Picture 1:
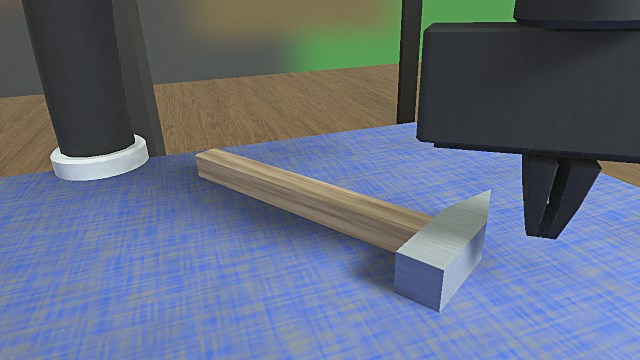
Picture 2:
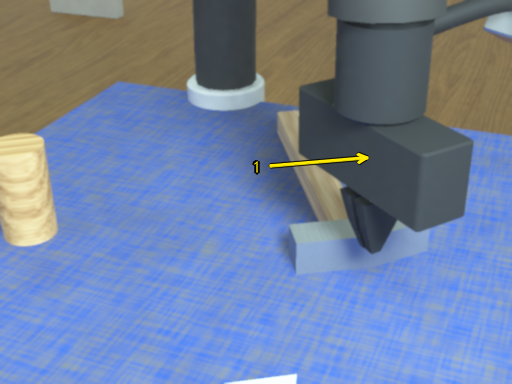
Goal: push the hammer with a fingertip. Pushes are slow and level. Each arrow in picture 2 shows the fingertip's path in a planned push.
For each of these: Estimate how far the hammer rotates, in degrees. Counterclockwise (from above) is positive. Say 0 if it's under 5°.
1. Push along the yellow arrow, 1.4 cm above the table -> -29
